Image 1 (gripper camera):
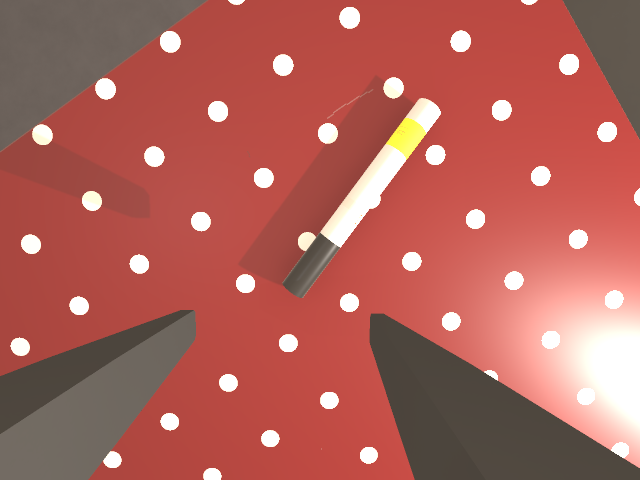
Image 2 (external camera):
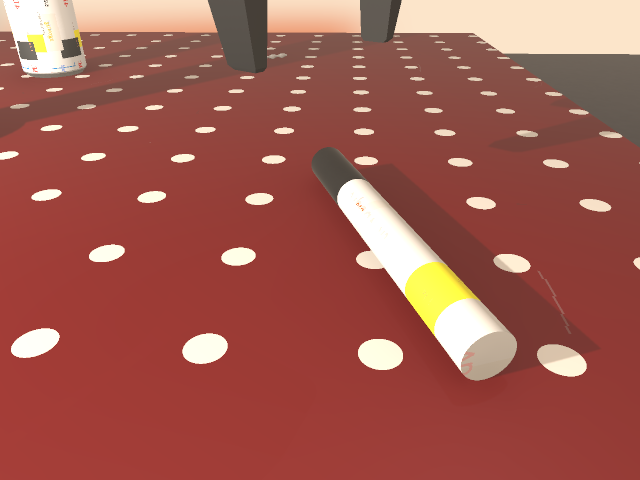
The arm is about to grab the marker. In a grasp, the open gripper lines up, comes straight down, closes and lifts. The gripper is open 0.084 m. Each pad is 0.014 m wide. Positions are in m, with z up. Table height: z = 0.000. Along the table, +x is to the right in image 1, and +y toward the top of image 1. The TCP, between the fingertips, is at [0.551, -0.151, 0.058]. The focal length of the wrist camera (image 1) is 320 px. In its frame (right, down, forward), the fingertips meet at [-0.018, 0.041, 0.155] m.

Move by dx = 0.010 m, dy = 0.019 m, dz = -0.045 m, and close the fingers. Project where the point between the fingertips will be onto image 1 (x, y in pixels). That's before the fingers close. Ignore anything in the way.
[305, 269]

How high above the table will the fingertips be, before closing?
0.013 m

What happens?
It slips out of the fingers as they lift.

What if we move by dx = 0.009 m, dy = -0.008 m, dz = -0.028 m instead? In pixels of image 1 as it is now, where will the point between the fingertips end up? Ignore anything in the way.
[304, 321]

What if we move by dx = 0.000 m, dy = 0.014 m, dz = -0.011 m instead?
[285, 291]

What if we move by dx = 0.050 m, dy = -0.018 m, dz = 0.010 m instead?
[391, 372]

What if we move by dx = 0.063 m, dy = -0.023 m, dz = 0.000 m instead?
[412, 369]

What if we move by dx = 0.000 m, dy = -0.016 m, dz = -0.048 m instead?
[291, 322]

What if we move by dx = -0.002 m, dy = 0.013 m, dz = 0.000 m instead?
[279, 298]

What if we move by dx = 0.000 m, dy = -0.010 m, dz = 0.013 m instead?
[280, 357]
